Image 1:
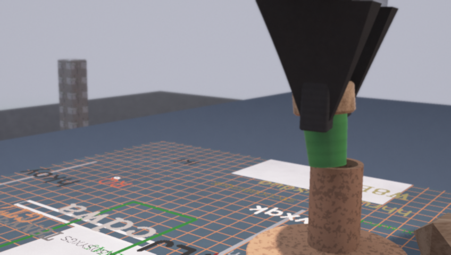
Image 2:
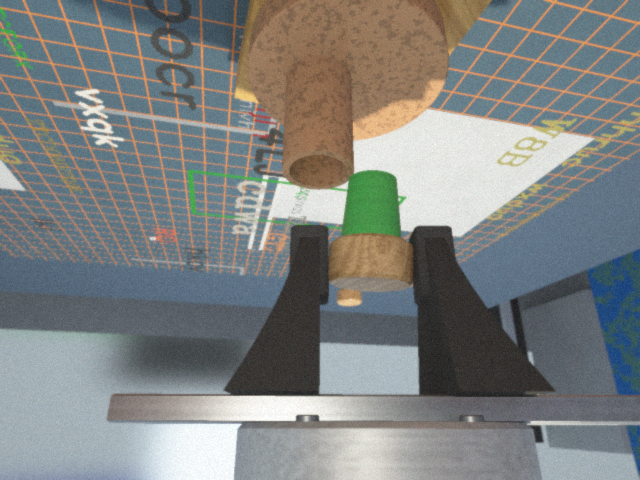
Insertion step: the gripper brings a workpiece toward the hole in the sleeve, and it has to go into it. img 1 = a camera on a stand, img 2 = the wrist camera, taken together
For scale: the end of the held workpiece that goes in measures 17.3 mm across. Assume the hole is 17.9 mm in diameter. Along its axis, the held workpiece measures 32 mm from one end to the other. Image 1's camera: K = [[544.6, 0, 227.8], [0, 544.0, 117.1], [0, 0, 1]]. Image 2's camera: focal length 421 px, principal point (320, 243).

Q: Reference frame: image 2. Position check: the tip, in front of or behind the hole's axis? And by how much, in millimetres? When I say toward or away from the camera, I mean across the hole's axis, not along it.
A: behind, 1.2 mm

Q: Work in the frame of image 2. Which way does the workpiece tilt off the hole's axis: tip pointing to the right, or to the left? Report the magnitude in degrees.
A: right, 3.7 degrees

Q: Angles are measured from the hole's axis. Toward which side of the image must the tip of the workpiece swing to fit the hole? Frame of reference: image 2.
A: Left

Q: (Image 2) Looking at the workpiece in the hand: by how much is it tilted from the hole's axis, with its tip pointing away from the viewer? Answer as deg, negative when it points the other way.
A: -6.4

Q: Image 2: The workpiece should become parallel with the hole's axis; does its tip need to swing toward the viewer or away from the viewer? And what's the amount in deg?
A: away, 6.4 degrees

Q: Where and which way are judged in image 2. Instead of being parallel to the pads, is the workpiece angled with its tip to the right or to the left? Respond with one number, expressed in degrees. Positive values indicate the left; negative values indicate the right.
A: -3.2

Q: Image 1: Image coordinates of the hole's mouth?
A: (336, 162)

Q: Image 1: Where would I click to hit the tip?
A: (327, 164)

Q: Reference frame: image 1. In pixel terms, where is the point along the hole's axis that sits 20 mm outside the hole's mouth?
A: (338, 116)

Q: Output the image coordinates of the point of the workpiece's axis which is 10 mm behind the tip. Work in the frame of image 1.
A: (326, 139)

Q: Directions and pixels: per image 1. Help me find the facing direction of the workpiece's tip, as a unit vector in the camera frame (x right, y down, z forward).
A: [0.07, 1.00, 0.06]

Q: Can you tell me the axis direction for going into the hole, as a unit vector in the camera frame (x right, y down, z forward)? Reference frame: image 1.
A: [-0.01, 0.99, 0.16]

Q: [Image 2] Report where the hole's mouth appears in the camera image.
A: (318, 171)

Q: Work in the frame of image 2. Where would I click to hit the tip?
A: (372, 180)

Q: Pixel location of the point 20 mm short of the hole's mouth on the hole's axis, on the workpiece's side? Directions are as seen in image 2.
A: (317, 230)

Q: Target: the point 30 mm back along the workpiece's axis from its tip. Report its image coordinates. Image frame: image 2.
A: (369, 276)

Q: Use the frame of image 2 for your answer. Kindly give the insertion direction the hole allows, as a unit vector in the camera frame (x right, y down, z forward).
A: [0.00, -0.92, 0.38]

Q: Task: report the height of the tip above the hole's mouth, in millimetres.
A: 3.1 mm

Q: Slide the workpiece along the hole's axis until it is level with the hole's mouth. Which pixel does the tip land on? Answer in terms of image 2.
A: (372, 172)

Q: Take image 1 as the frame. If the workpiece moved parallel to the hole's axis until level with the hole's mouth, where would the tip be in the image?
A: (327, 172)

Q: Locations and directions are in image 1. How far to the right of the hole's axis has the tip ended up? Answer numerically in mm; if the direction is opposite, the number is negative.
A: -3.7

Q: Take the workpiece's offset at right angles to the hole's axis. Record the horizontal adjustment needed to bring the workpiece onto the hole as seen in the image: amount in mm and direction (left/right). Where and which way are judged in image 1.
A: 3.7 mm right
